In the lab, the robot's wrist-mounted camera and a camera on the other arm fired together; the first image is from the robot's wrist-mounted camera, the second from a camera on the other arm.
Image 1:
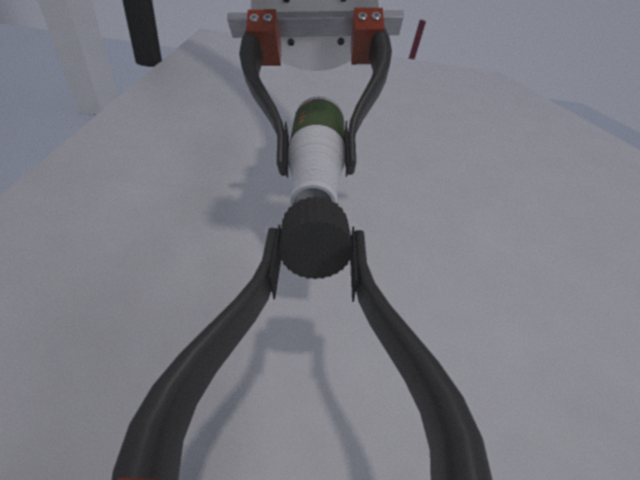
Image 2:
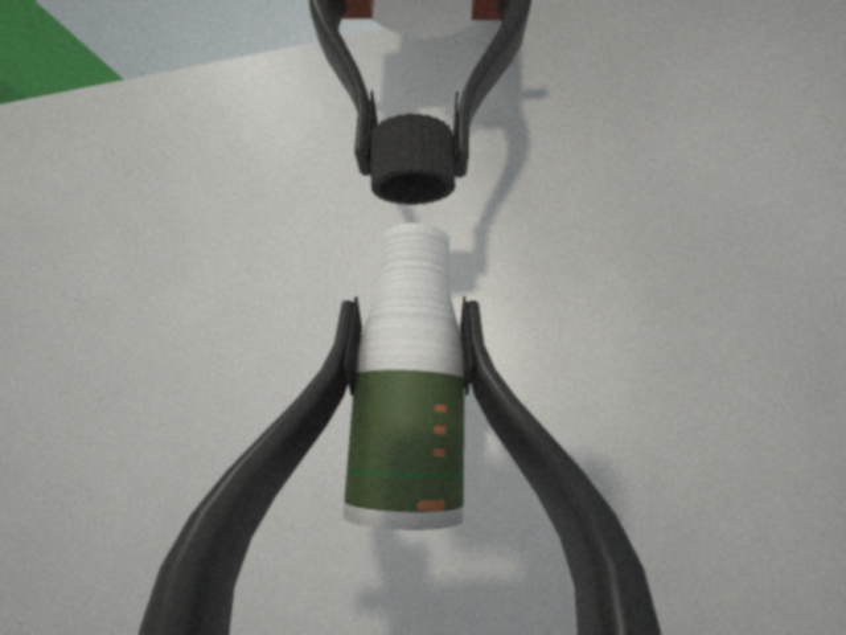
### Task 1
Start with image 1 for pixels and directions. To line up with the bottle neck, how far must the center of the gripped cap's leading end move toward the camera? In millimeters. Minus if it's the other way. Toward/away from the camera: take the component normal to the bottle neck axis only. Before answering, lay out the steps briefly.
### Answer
Image 1: leading end at (315, 225), bottle neck at (313, 203)
Image 2: leading end at (413, 189), bottle neck at (416, 239)
Let g be the gap along the axis, d the offset away from image 1's camera, and s the offset to the right in image 1
s ≈ 1.5 mm
In image 1 it looks 9.7 mm out along the axis: 0.64 g + 0.77 d - 0.01 s = 9.7
In image 2 it looks 16.9 mm out along the axis: 0.89 g - 0.45 d - 0.05 s = 16.9
Solving: g = 17.9 mm, d = -2.3 mm
So: -2.3
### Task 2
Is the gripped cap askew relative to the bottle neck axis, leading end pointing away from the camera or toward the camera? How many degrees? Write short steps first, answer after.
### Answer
Leading end at (315, 225)
10 mm back along its center line: (315, 239)
If it were straight, that would be at (314, 242)
The difference has a component of 2.8 px toward the camera
At about 1.65 px/mm, that's 2.8 / 1.65 = 1.7 mm
Its back end leans asin(1.7 / 10) = 10° that way, so its leading end points away from the camera
So: 10 degrees away
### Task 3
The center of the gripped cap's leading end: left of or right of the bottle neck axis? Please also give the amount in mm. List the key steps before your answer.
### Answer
Leading end at (315, 225), bottle neck at (313, 203)
Gap along the axis ≈ 17.9 mm
Pushed straight on, it lands at (316, 200)
Its miss has a component of 3.1 px right
Scale that way ≈ 2.07 px/mm
Offset = 3.1 / 2.07 = 1.5 mm
So: 1.5 mm right
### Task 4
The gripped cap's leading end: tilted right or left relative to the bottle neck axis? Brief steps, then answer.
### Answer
Leading end at (315, 225)
10 mm back along its center line: (315, 239)
If it were straight, that would be at (314, 242)
The difference has a component of 1.4 px right
At about 2.4 px/mm, that's 1.4 / 2.4 = 0.6 mm
Its back end leans asin(0.6 / 10) = 3° that way, so its leading end points left
So: left
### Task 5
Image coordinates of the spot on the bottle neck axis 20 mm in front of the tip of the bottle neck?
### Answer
(311, 232)
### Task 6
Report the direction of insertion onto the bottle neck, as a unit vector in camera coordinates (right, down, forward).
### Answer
[0.03, -0.72, 0.69]
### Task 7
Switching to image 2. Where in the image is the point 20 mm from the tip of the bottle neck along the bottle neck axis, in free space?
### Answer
(418, 187)
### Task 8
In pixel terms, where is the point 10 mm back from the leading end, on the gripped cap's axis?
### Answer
(412, 161)
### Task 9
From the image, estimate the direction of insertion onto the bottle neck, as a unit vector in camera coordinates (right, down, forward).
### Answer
[-0.04, 0.96, -0.28]
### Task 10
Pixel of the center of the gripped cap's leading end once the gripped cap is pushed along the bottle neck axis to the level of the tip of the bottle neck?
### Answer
(411, 235)
